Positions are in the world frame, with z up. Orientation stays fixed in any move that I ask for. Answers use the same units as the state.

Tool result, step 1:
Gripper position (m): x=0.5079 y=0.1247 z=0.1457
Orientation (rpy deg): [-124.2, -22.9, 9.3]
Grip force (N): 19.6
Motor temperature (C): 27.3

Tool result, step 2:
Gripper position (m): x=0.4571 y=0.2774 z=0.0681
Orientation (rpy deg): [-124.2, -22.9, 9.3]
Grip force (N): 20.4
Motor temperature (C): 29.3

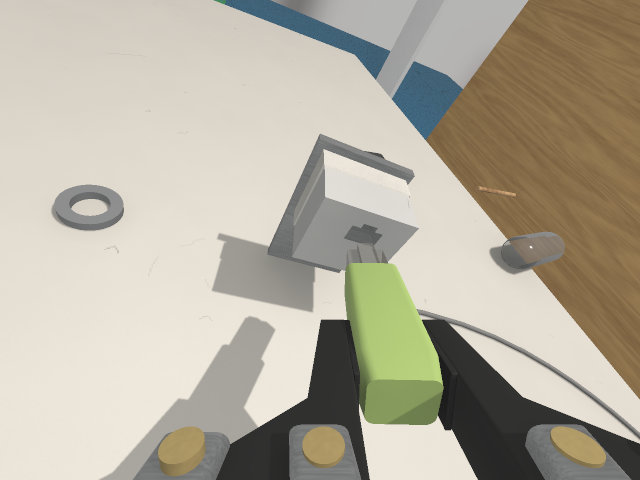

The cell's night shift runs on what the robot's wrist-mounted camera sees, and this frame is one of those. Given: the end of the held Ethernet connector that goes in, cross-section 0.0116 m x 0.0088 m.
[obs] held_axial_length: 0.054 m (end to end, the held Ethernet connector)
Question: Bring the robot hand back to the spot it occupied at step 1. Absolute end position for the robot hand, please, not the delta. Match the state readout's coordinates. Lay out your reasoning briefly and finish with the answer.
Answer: Now at x=0.4571 y=0.2774 z=0.0681
Move by x=0.0508 y=-0.1527 z=0.0776
x: 0.4571 + 0.0508 = 0.5079
y: 0.2774 - 0.1527 = 0.1247
z: 0.0681 + 0.0776 = 0.1457
Answer: x=0.5079 y=0.1247 z=0.1457

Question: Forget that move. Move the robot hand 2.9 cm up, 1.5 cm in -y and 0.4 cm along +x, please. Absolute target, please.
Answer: x=0.4611 y=0.2624 z=0.0971
